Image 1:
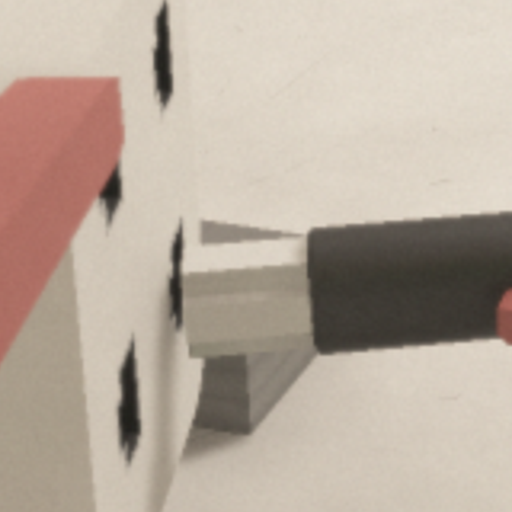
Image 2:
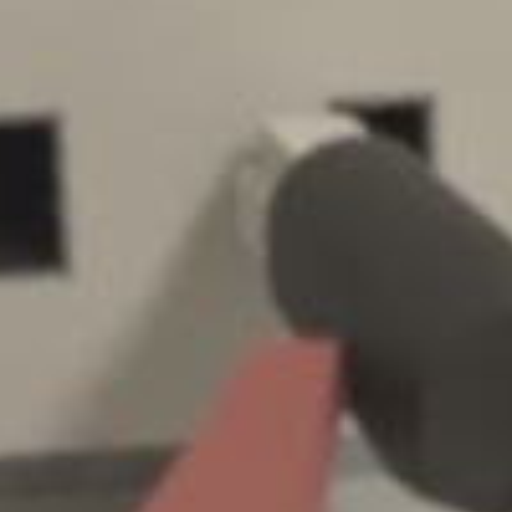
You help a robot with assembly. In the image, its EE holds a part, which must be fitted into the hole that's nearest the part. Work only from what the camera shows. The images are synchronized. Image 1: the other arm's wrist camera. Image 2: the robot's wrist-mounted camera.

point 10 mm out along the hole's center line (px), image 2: (399, 216)
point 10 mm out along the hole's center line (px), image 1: (261, 278)
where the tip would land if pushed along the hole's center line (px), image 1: (169, 302)
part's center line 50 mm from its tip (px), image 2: (510, 417)
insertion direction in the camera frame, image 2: [-0.19, -0.34, 0.92]
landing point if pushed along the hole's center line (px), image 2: (304, 182)

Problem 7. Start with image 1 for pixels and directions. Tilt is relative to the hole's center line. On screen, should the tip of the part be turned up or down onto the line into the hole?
up

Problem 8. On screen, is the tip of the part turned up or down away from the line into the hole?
down

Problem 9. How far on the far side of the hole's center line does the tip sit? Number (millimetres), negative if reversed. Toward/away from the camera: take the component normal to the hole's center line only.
-5

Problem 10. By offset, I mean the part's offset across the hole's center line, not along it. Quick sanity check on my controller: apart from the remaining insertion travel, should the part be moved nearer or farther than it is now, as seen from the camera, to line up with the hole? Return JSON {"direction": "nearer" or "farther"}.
{"direction": "farther"}
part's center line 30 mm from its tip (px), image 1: (436, 280)
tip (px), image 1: (185, 302)
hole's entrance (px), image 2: (382, 178)

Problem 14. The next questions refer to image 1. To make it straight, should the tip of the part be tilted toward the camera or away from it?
The tip should be tilted 6° away from the camera.

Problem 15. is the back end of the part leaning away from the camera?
yes
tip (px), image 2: (306, 189)
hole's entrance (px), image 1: (179, 277)
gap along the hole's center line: 2 mm
